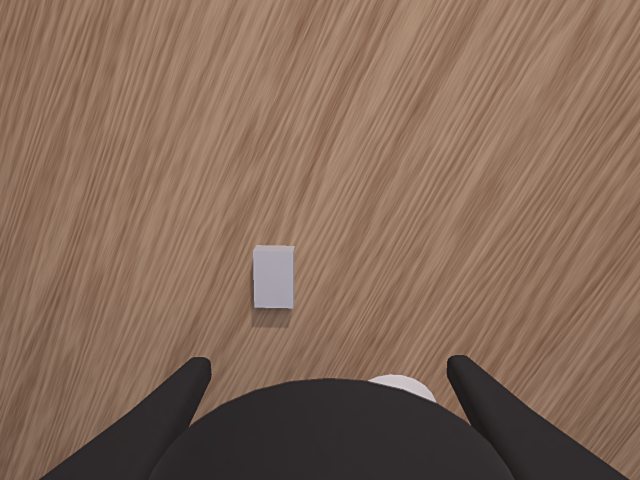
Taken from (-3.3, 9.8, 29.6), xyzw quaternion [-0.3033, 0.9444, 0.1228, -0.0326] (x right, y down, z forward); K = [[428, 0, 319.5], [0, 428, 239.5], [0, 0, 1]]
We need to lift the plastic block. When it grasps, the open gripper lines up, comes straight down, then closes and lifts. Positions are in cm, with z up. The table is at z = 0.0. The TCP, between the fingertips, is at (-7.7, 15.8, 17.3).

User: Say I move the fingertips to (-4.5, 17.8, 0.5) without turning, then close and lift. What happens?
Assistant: The fingers miss it, and close on air.

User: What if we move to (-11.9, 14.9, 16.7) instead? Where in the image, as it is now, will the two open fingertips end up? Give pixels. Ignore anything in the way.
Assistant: (330, 404) and (551, 403)

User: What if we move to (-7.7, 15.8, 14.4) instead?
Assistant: (229, 329) and (425, 327)

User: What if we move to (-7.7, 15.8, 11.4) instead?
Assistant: (244, 298) and (411, 296)
